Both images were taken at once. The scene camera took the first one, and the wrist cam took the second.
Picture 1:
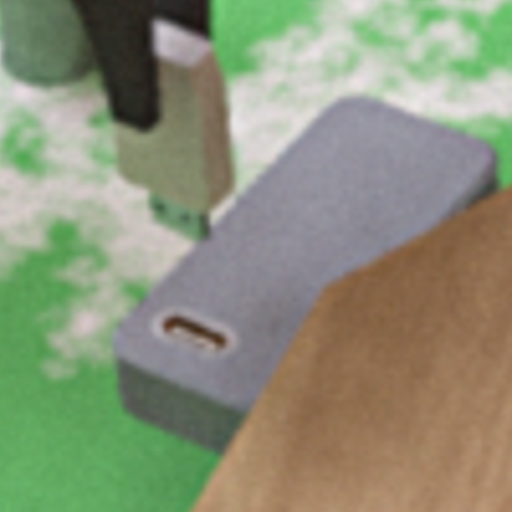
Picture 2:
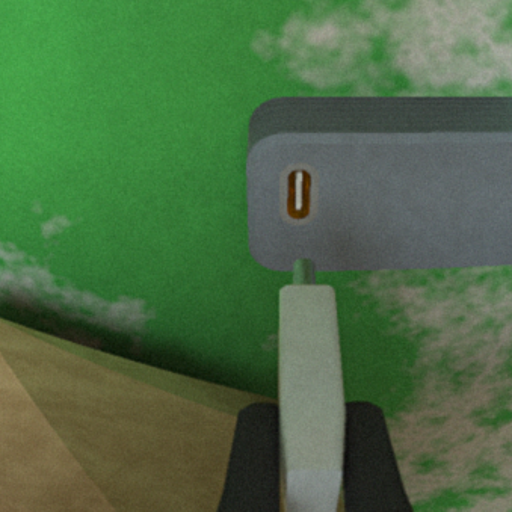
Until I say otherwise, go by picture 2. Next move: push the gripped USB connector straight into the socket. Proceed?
Yes. It's lined up and straight, so guide it straight in.

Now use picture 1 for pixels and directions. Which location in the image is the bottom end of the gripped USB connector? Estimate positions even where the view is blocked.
[181, 227]

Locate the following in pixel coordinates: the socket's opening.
[194, 333]

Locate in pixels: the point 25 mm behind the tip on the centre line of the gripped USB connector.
[165, 68]

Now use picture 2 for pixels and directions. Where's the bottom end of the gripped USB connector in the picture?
[303, 280]

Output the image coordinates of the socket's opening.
[298, 194]

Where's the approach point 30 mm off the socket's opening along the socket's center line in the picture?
[306, 363]

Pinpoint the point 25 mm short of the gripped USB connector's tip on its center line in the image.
[310, 459]

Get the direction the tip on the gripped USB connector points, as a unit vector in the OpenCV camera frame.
[0.00, -0.51, 0.86]

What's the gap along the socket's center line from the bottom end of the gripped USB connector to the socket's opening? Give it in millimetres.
17.5 mm

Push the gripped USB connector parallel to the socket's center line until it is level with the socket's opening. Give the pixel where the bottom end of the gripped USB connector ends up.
[299, 192]

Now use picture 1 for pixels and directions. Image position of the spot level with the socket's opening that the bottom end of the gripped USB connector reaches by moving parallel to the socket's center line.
[192, 332]

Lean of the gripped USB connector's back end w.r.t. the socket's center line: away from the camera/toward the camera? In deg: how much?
0 degrees
